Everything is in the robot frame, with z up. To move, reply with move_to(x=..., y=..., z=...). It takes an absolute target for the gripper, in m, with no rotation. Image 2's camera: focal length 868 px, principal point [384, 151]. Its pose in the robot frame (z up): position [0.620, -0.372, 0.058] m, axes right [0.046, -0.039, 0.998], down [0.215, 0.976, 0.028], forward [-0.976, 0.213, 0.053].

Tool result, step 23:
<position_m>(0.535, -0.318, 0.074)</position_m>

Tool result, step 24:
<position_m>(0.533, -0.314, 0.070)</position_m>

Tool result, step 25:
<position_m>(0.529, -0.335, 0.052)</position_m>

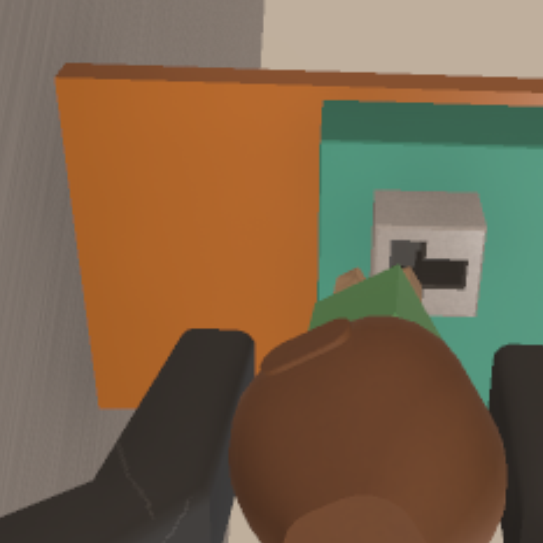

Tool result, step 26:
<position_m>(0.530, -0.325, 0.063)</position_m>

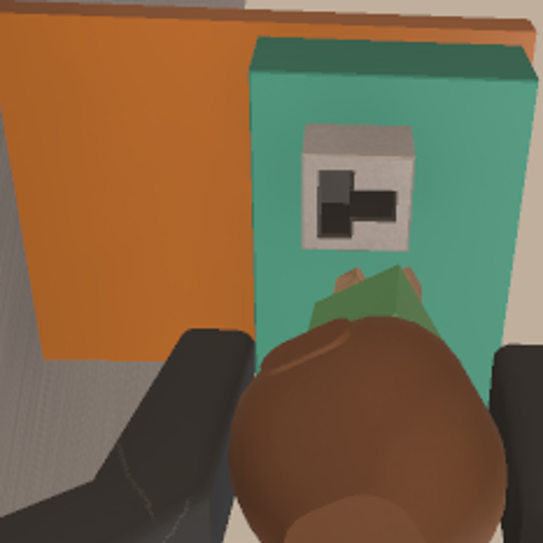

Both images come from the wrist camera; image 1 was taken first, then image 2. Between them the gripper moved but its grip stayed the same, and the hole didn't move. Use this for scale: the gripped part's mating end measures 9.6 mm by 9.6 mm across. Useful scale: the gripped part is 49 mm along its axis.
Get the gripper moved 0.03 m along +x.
move_to(x=0.560, y=-0.325, z=0.063)
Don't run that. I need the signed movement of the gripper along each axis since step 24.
(-0.003, -0.011, -0.007)
